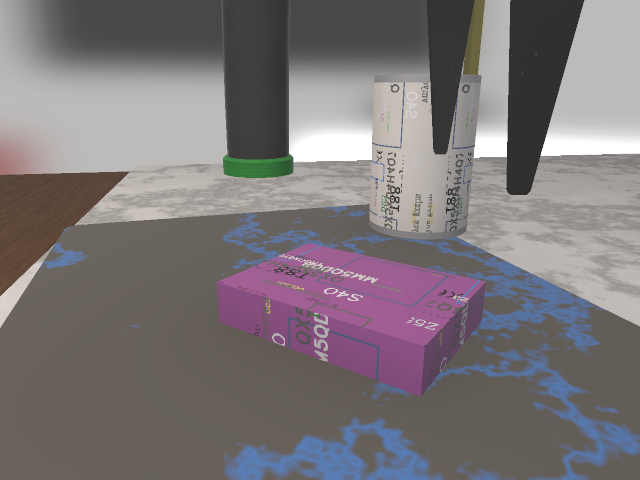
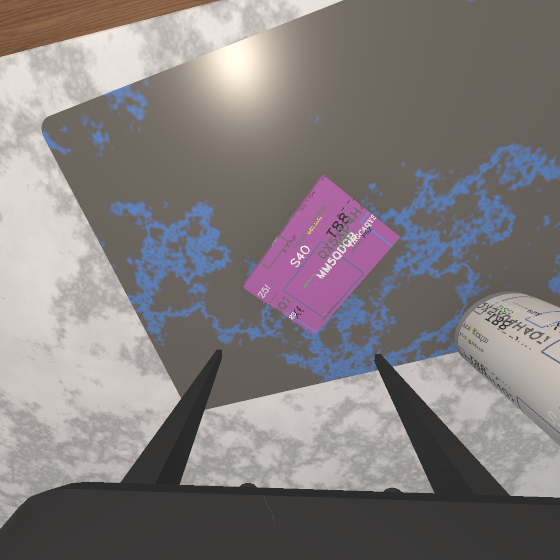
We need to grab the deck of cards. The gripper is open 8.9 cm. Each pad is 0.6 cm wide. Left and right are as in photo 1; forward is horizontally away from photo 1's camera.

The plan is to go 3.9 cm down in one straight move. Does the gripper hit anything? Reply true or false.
false
